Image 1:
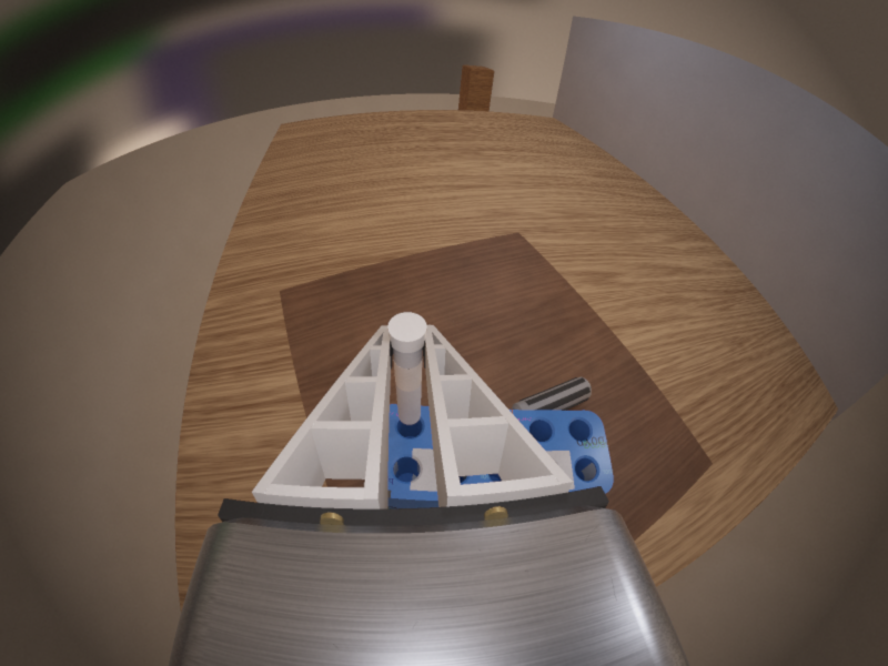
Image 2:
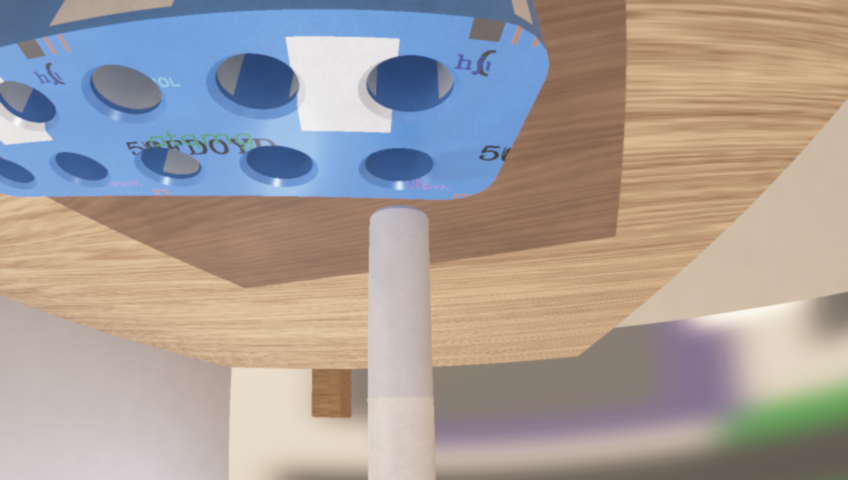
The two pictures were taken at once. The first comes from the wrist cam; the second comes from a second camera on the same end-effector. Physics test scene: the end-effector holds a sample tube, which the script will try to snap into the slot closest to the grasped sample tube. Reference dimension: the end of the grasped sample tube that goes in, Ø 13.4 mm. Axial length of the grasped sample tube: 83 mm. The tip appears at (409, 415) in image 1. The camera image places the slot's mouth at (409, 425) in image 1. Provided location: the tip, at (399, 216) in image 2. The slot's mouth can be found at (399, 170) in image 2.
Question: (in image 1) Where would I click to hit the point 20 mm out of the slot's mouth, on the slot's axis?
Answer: (409, 411)
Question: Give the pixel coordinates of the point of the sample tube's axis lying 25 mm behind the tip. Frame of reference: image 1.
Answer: (408, 395)
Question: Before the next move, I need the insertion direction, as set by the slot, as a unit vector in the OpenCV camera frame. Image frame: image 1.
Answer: [-0.07, 0.63, 0.77]
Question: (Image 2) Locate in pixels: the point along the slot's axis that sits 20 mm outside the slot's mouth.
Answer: (399, 248)
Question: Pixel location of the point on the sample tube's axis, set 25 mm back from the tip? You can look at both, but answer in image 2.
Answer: (399, 323)
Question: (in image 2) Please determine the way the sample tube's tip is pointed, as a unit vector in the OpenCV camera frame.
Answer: [-0.02, -0.93, 0.37]
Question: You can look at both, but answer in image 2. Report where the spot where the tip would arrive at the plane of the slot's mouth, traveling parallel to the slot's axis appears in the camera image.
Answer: (399, 173)
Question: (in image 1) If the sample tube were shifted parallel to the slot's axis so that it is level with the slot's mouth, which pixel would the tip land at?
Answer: (409, 423)
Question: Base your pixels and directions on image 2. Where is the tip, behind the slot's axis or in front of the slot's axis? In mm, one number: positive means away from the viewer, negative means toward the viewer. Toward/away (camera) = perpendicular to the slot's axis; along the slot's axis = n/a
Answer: 1.7
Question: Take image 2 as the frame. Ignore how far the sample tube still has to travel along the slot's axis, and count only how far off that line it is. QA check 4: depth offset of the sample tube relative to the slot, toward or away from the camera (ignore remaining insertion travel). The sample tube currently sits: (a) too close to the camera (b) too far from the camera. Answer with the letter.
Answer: b
